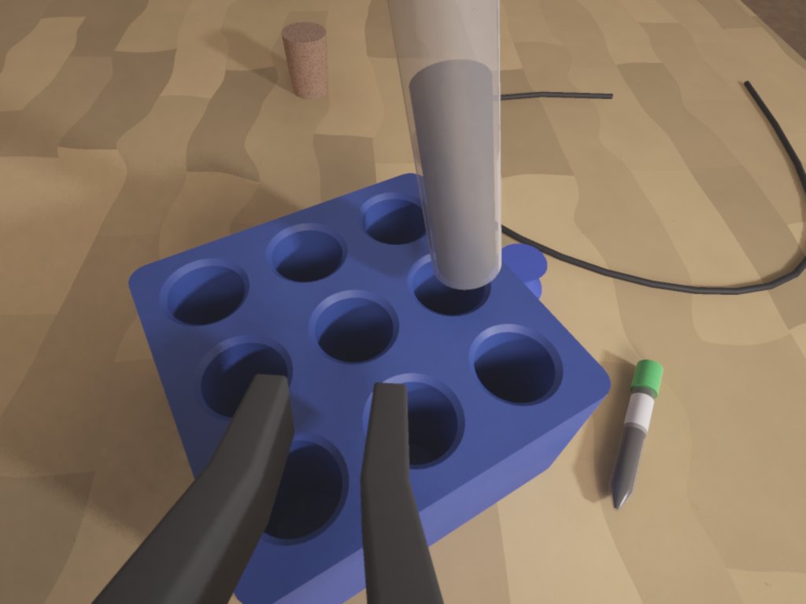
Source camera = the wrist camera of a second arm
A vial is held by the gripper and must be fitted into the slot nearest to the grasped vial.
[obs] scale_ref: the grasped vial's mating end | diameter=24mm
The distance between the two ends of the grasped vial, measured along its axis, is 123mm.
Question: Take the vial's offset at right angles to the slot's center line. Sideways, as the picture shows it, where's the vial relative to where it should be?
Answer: Too far right
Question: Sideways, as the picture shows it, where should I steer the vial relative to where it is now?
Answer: Further left
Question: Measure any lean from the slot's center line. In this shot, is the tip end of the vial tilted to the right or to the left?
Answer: It's tilted to the right.
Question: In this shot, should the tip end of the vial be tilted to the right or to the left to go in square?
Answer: It should be tilted to the left.
